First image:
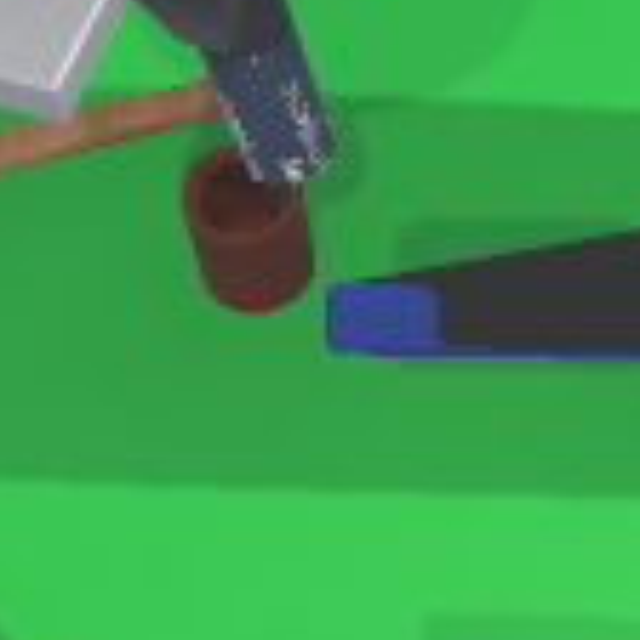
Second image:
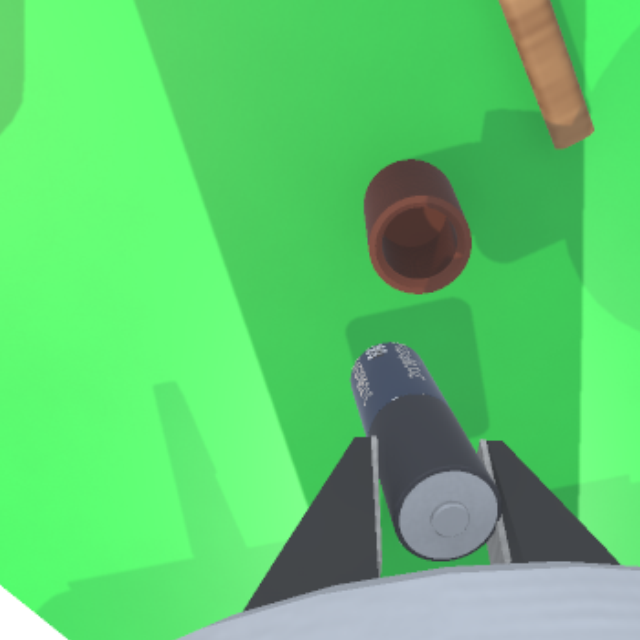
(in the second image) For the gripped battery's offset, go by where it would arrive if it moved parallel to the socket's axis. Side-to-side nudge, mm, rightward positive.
11.0 mm
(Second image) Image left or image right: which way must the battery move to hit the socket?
Image right
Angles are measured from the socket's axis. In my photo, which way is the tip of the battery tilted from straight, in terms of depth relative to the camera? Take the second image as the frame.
Away from the camera
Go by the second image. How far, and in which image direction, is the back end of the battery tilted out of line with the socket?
7° to the right
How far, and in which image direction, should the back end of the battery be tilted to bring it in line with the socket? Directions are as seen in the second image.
7° to the left
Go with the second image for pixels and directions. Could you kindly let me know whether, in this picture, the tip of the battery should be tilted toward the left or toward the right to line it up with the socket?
The tip should be tilted toward the right.
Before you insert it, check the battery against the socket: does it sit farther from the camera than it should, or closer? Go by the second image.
Farther
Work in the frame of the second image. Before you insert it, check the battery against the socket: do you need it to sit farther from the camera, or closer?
Closer
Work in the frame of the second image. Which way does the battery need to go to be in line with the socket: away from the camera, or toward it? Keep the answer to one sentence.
It needs to go toward the camera.
